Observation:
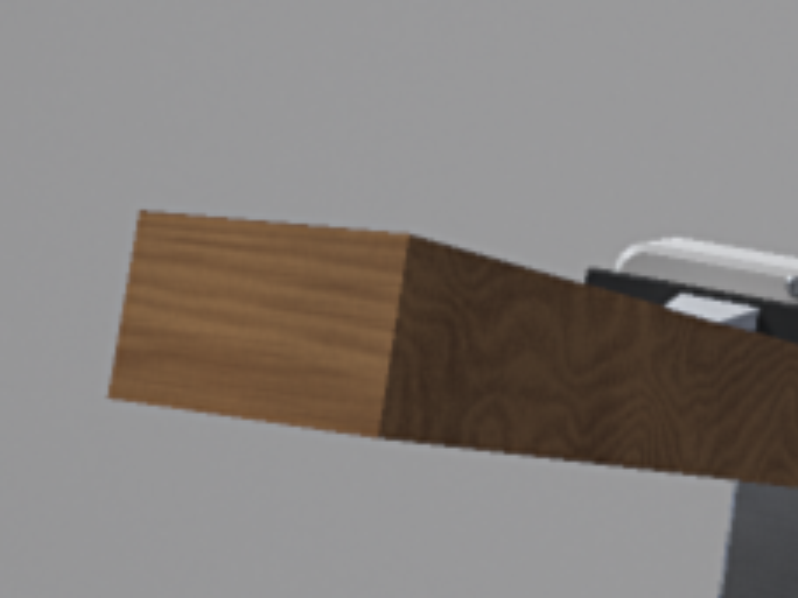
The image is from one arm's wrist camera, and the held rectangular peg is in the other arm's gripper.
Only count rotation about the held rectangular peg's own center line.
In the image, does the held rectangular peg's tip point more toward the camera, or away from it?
Toward
